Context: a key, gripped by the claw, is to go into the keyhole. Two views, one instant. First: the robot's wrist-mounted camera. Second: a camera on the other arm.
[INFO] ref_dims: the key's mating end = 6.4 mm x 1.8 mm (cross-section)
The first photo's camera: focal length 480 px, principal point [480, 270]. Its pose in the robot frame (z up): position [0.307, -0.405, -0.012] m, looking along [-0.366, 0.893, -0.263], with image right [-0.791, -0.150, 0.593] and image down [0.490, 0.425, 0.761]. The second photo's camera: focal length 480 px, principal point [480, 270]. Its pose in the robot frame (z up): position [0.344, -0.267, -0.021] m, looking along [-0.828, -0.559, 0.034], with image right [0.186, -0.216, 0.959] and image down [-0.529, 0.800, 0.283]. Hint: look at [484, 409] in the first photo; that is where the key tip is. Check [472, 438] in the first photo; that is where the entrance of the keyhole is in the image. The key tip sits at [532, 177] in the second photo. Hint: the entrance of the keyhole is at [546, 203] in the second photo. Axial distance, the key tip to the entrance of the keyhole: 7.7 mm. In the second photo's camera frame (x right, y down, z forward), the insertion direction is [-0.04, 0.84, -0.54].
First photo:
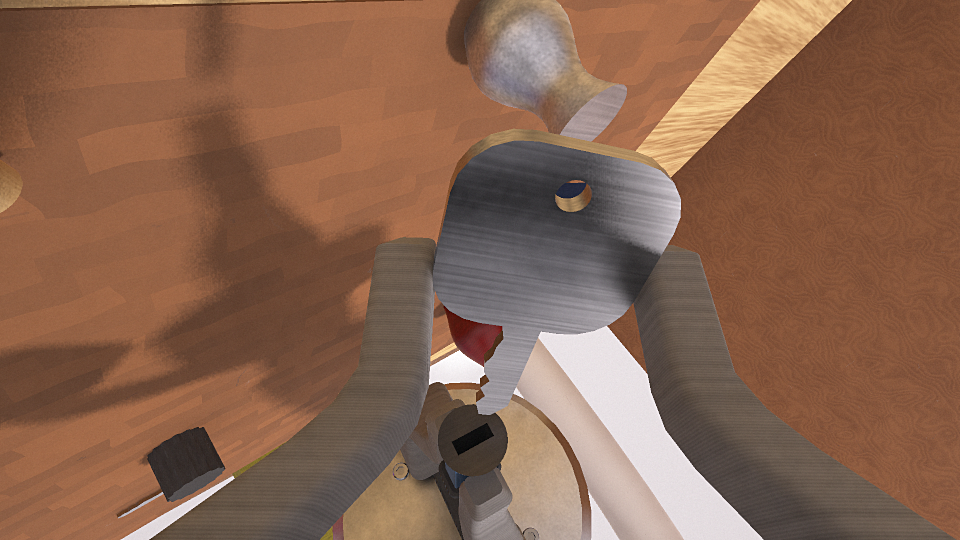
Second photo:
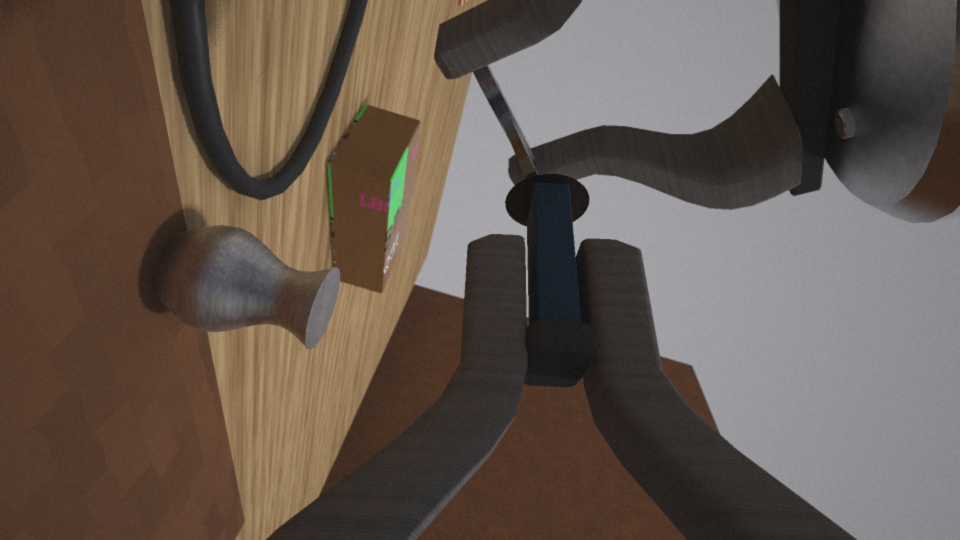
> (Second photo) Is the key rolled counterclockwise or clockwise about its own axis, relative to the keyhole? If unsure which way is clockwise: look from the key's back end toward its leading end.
Clockwise

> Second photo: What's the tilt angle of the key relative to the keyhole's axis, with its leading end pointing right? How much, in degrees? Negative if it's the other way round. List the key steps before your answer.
Leading end at [532, 177]
30 mm back along its center line: [501, 107]
If it were straight, that would be at [529, 65]
The difference has a component of 30.4 px left
At about 4.96 px/mm, that's 30.4 / 4.96 = 6.1 mm
Its back end leans asin(6.1 / 30) = 12° that way, so its leading end points right
Final answer: 12

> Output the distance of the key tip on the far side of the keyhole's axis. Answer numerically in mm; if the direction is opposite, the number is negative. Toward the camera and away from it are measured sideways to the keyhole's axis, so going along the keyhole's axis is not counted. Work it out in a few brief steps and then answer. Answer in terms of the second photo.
The second photo: leading end at [532, 177], keyhole at [546, 203]
The first photo: leading end at [484, 409], keyhole at [472, 438]
Let g be the gap along the axis, d the offset away from the second photo's camera, and s the offset to the right in the second photo
s ≈ -2.0 mm
In the second photo it looks 4.3 mm out along the axis: 0.76 g - 0.65 d - 0.01 s = 4.3
In the first photo it looks 1.3 mm across the axis (right is positive): 0.91 d + 0.42 s = 1.3
Solving: g = 7.6 mm, d = 2.4 mm
Final answer: 2.4

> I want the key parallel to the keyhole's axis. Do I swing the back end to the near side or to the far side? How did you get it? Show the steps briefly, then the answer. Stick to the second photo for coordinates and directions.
Leading end at [532, 177]
30 mm back along its center line: [501, 107]
If it were straight, that would be at [529, 65]
The difference has a component of 34.6 px to the far side
At about 4.26 px/mm, that's 34.6 / 4.26 = 8.1 mm
Its back end leans asin(8.1 / 30) = 16° that way, so its leading end points to the near side
Final answer: Near side
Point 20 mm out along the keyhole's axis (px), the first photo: [476, 401]
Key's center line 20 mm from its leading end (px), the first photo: [516, 327]
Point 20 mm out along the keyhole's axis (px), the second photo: [542, 114]
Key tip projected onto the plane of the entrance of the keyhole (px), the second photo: [533, 214]
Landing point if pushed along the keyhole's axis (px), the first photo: [482, 423]
